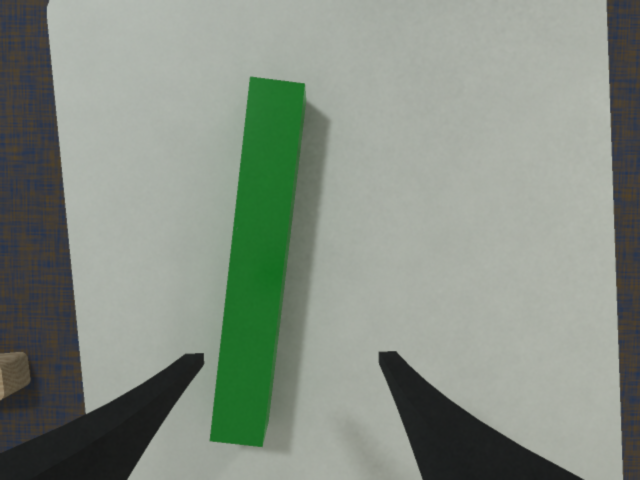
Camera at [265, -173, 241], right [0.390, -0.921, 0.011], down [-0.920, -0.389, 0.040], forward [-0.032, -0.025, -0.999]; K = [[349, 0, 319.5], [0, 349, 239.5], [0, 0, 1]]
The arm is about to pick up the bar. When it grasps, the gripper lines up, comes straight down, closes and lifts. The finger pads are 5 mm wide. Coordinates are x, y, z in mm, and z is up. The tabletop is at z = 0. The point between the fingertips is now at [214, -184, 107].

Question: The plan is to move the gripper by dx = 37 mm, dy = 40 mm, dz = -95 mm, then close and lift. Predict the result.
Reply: It's held firmly, and lifts cleanly.

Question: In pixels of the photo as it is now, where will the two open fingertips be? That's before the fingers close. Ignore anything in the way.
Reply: [215, 228] and [319, 227]
